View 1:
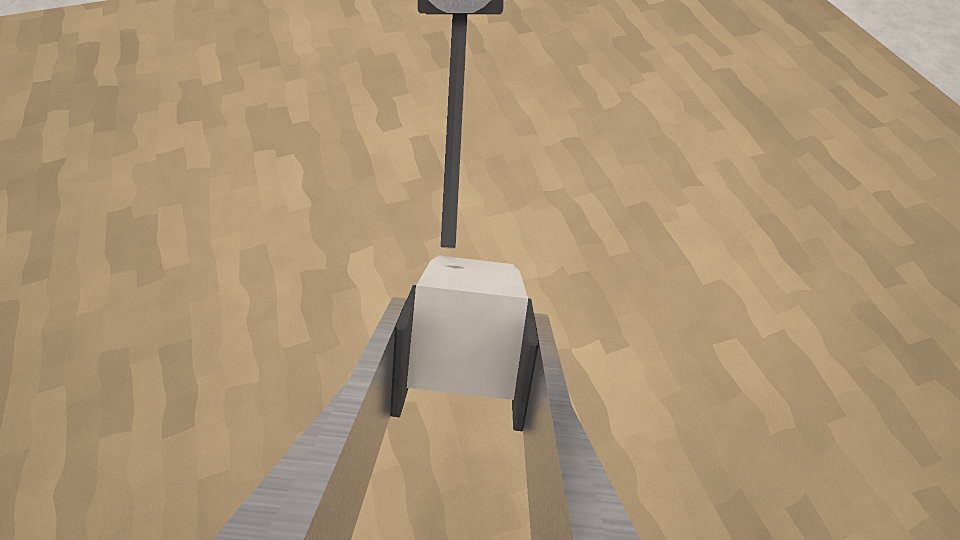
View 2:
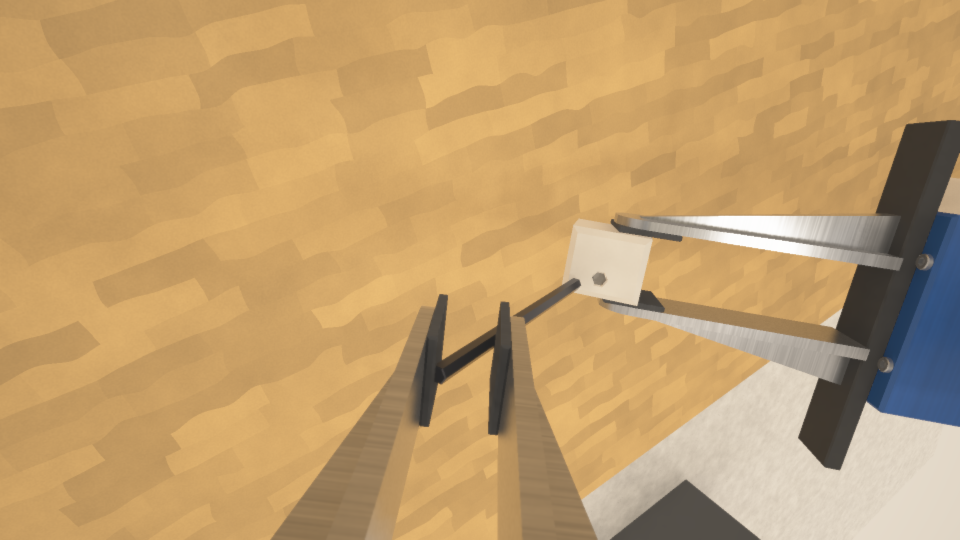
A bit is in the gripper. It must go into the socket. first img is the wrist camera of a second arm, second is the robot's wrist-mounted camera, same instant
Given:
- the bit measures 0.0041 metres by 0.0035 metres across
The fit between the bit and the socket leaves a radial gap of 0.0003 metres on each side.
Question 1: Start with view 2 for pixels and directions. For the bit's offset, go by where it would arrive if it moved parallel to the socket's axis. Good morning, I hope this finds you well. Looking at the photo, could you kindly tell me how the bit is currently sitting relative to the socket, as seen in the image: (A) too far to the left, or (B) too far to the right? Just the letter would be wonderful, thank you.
A

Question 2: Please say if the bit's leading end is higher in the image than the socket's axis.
No

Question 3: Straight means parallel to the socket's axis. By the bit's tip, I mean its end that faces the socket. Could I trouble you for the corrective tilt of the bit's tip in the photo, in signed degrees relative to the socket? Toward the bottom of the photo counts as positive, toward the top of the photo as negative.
+1.7°

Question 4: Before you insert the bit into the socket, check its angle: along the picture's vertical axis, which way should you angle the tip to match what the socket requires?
Down

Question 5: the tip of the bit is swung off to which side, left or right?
right

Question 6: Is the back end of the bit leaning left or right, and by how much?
Left, 14.8°
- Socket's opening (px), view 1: (455, 265)
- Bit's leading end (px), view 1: (448, 247)
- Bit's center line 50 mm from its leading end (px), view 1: (458, 39)
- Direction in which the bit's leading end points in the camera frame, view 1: [-0.05, 1.00, -0.04]
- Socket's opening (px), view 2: (599, 279)
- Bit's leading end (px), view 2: (575, 283)
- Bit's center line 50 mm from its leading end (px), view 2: (502, 331)
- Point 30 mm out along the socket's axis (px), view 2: (594, 303)
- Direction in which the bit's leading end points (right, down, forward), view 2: [0.51, -0.21, 0.83]
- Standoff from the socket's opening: 3 mm
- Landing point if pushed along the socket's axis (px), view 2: (576, 281)
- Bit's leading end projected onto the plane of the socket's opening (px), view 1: (447, 258)
